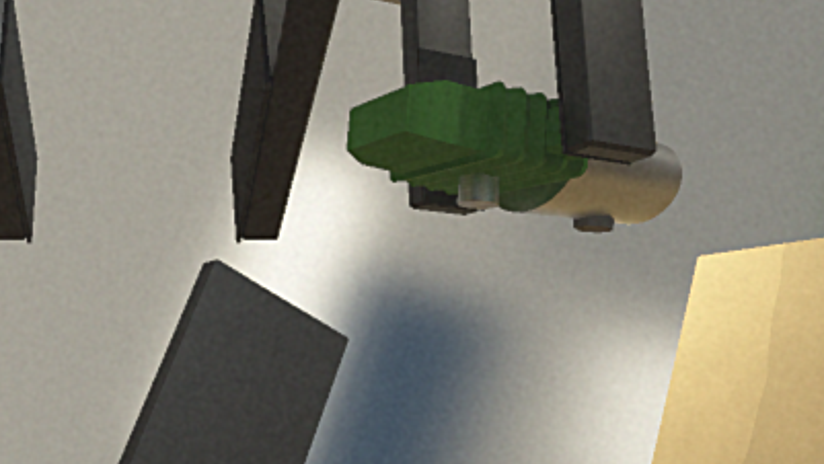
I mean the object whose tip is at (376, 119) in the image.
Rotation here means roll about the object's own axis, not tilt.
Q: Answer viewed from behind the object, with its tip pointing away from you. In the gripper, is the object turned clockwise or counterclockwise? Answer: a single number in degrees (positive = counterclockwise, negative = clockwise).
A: 6
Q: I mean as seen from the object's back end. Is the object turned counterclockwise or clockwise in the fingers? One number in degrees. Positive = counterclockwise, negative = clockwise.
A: 6
